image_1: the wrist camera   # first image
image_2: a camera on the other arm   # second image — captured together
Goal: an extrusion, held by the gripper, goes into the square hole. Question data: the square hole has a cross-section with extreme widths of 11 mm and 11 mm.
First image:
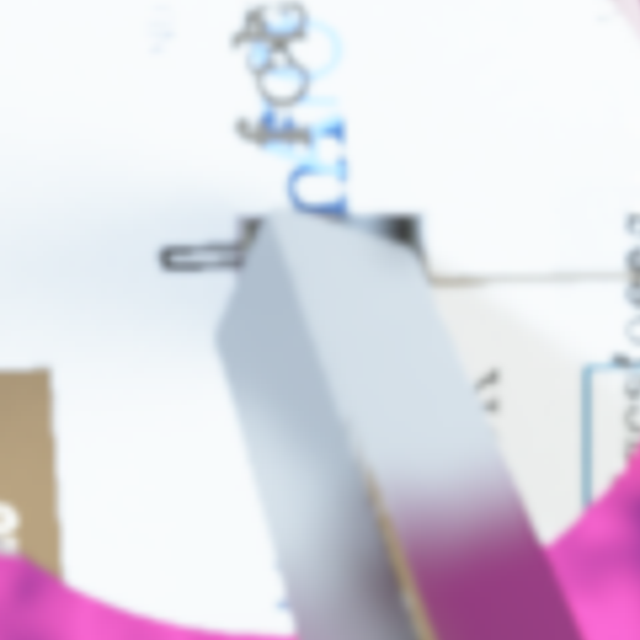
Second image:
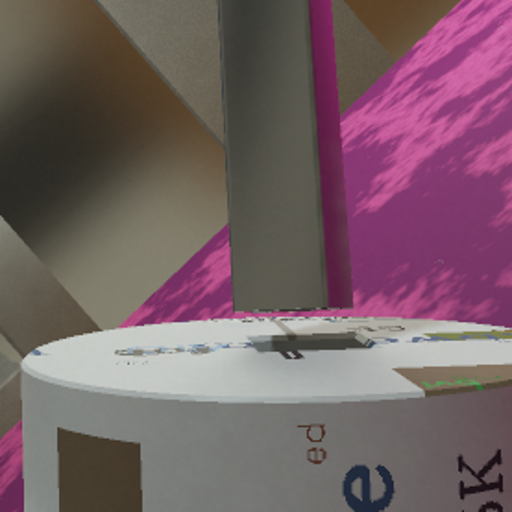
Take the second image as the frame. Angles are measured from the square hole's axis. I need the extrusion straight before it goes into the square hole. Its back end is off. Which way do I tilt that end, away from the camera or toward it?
Toward the camera.

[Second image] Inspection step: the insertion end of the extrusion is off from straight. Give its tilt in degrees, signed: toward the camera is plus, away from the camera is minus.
8°

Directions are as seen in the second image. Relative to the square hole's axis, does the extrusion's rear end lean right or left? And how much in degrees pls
Left, 1°

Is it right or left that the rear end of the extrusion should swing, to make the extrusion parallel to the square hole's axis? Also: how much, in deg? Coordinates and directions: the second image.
Right, 1°

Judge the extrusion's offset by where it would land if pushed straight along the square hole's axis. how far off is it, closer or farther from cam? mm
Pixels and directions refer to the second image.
closer, 1 mm

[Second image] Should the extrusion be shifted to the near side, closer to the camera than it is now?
No

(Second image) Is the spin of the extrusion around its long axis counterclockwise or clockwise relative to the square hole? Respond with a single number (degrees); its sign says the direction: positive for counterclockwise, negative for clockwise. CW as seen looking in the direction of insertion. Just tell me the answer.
-25

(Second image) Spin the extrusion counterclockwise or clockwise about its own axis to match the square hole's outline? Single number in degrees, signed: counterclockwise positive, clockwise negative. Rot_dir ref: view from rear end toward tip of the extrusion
25
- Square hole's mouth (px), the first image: (333, 300)
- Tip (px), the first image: (314, 297)
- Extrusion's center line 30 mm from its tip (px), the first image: (397, 530)
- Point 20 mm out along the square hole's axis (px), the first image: (339, 447)
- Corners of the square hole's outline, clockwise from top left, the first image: (242, 221), (420, 215), (423, 377), (248, 382)
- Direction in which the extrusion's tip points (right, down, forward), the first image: [-0.15, -0.34, 0.93]
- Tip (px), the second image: (294, 310)
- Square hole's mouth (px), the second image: (311, 341)
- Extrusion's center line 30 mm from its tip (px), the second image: (276, 24)
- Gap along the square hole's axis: 3 mm
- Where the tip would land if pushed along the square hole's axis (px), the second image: (296, 344)
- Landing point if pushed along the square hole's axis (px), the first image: (313, 275)

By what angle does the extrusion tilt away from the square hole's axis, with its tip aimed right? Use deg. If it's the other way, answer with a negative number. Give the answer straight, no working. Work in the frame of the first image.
-8

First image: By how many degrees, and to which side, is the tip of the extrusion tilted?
8° to the left

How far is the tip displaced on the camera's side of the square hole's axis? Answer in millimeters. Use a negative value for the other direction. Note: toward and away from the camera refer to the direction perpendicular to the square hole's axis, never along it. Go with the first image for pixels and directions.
2

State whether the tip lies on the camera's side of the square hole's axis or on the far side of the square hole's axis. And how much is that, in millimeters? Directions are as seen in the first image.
Camera's side, 2 mm
